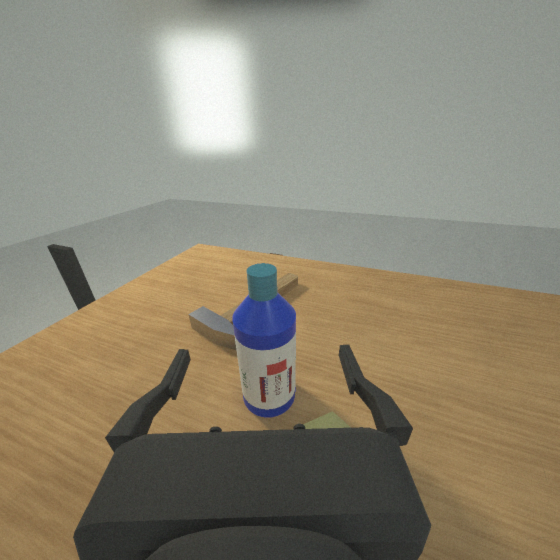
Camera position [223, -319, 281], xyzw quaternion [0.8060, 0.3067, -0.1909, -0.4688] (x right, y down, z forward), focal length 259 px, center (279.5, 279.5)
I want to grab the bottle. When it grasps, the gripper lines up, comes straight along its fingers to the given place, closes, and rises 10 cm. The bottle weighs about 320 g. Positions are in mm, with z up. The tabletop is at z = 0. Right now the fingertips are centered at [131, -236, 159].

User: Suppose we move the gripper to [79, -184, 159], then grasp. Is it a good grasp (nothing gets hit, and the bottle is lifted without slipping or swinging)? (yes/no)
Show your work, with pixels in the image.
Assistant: Open fingertips: [210, 293] and [318, 290]
Their height above the table: 159 mm
Way in: clear.
Between the pads: nothing. They close 4 mm short of it.
Answer: no

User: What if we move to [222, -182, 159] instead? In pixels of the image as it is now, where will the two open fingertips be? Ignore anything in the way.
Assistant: [360, 379] and [528, 374]

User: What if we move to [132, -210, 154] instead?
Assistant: [224, 339] and [358, 335]
